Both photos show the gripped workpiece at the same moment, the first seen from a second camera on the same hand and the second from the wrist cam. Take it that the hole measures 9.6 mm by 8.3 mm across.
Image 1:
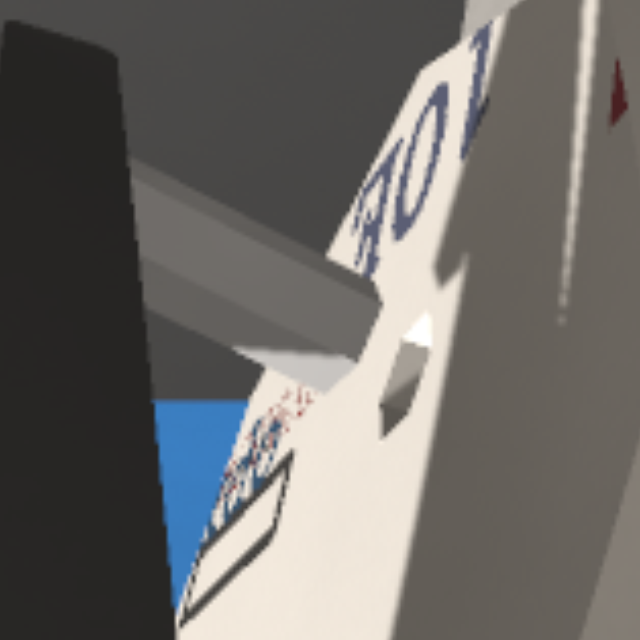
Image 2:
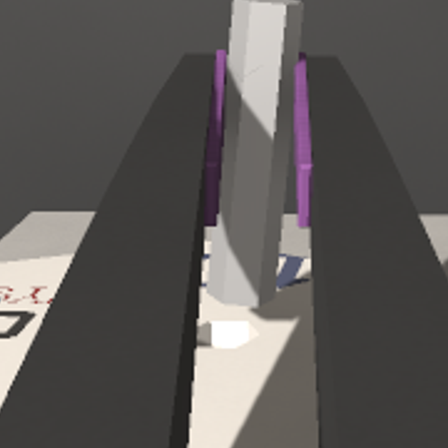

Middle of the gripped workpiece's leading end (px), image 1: [350, 337]
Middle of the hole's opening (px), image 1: [405, 375]
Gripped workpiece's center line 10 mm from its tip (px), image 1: [219, 273]
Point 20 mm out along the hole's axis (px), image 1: [129, 281]
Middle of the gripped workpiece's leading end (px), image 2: [240, 295]
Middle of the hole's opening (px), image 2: [222, 334]
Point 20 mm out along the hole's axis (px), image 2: [213, 177]
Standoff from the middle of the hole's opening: 5 mm
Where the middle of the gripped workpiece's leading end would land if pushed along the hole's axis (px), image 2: [242, 334]
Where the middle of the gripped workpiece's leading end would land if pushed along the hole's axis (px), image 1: [419, 360]
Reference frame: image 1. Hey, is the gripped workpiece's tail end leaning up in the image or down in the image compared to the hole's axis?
Up
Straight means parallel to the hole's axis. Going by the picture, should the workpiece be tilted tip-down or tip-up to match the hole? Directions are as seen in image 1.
tip-up
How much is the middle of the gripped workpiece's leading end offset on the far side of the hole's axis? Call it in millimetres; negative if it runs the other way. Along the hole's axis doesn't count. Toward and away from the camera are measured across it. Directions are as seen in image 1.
-2
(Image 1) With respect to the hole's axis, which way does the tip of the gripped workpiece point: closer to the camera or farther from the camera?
Farther
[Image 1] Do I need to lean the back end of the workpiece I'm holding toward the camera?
No.
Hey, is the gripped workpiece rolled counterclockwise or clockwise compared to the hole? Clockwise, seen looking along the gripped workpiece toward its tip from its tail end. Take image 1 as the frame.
Counterclockwise
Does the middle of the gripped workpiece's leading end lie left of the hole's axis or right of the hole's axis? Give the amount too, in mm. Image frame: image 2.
3 mm right
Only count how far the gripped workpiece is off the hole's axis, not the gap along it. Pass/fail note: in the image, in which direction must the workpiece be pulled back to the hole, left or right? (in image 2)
Left
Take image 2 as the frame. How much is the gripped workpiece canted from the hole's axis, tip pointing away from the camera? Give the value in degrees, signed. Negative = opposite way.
-2
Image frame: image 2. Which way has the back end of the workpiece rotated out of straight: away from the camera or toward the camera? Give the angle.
Away from the camera, 2°
